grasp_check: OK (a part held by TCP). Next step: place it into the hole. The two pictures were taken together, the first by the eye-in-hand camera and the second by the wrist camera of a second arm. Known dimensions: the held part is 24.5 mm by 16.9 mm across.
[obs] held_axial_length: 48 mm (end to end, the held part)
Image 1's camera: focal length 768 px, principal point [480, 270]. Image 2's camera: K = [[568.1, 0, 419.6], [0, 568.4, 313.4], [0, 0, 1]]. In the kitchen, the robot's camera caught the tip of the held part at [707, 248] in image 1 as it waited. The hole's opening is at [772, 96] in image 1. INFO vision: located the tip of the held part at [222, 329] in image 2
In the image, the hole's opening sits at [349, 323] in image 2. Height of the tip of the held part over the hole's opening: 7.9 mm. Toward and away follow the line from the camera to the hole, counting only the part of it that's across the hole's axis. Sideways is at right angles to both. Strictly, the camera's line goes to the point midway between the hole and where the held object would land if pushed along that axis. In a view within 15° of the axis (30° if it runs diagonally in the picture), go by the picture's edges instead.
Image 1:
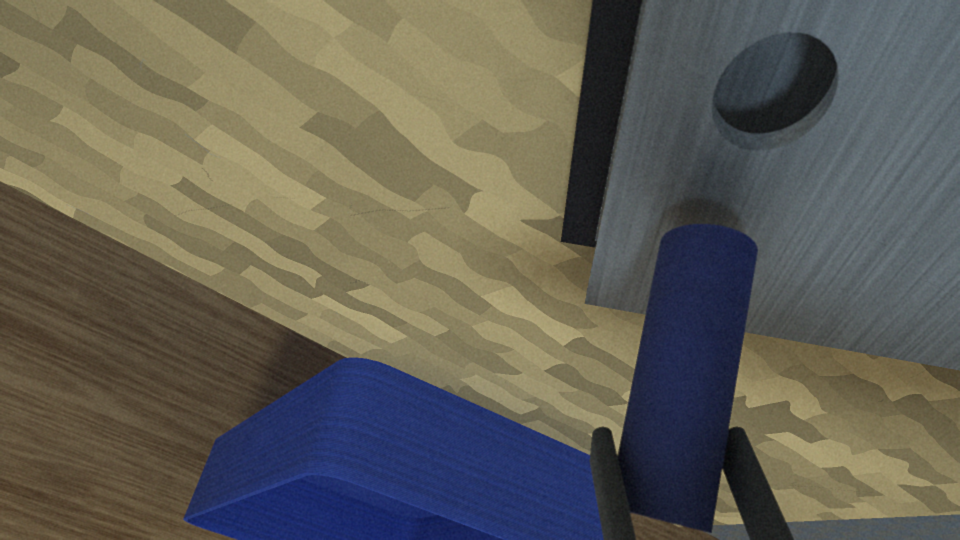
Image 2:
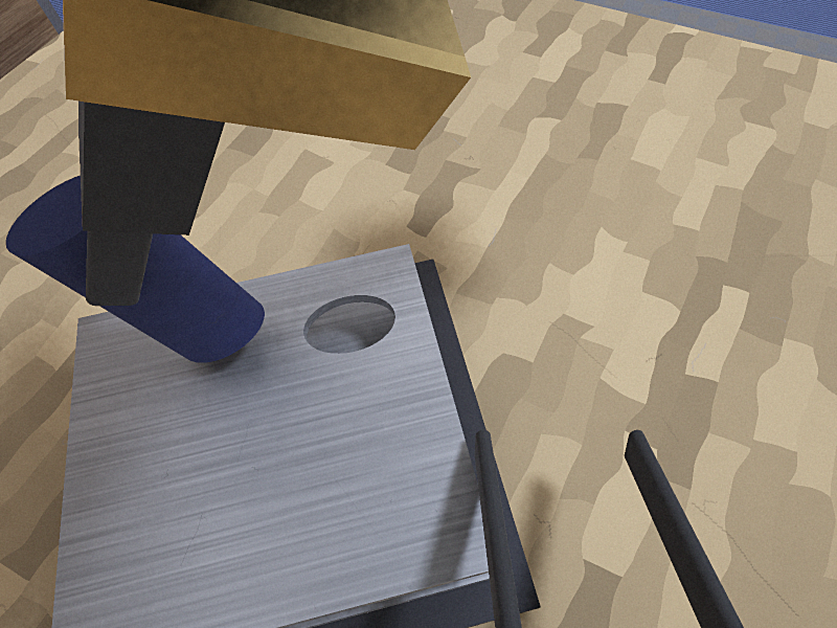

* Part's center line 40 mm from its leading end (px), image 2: [96, 239]
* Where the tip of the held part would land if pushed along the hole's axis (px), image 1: [709, 214]
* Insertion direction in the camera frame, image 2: [0.06, 0.50, 0.86]
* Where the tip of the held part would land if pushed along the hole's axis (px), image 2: [232, 343]

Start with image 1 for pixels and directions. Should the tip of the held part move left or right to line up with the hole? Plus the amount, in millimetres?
Right, 9.0 mm

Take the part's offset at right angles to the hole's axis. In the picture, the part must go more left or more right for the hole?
More right

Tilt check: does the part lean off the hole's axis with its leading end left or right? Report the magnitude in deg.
Right, 6°

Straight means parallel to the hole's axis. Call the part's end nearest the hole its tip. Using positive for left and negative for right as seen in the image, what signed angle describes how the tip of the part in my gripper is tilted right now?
-6°

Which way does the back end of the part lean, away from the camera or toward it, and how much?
Away from the camera, 14 degrees.

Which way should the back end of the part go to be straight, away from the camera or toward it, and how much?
Toward the camera, 14 degrees.

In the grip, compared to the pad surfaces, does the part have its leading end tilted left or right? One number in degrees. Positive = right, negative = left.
+14

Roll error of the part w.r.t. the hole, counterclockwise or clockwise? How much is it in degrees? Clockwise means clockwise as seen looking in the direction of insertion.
0°
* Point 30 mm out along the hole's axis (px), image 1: [768, 259]

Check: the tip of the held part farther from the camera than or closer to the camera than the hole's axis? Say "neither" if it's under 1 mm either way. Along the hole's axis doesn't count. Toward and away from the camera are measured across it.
Farther
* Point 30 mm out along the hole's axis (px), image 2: [327, 257]
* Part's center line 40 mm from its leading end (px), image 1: [667, 468]
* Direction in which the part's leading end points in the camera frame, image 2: [0.32, 0.46, 0.82]
